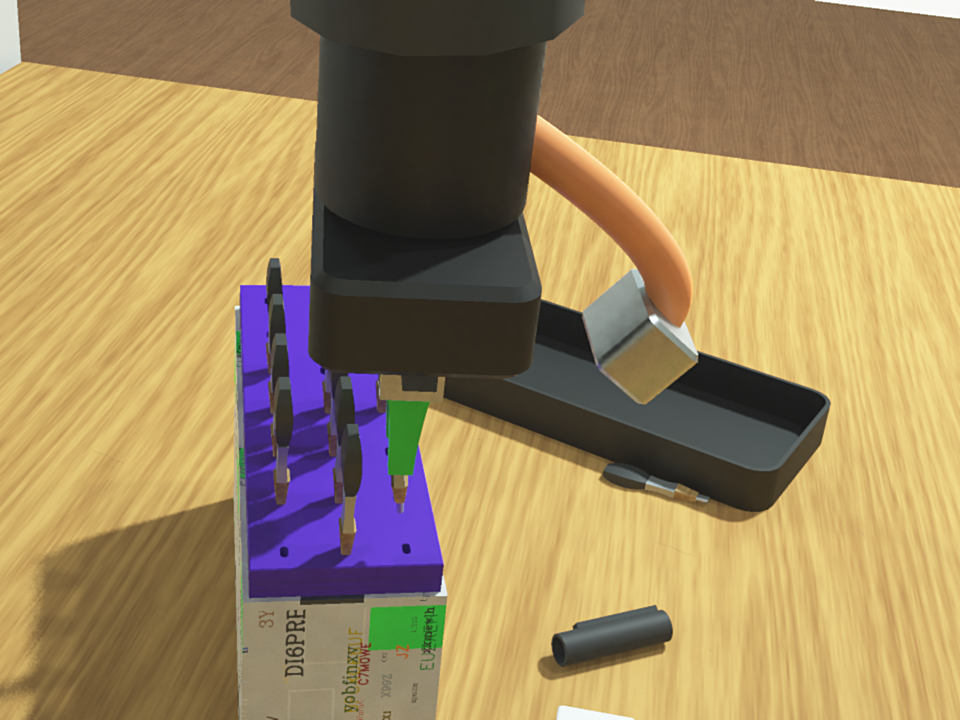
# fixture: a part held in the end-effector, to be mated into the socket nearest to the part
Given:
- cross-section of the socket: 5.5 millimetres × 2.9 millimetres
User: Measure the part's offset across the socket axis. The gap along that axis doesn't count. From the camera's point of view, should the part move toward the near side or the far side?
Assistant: Toward the near side.
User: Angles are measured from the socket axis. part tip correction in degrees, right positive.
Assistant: -4
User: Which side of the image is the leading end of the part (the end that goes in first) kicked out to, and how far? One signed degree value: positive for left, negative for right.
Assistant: -4°
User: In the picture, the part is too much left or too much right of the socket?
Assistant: Too much left
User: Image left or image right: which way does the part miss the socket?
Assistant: Image left
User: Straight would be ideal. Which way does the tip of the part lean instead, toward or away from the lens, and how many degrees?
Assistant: Away from the lens, 16°
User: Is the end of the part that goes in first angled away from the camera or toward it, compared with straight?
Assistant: away
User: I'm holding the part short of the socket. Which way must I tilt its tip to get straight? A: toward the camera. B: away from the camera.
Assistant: A
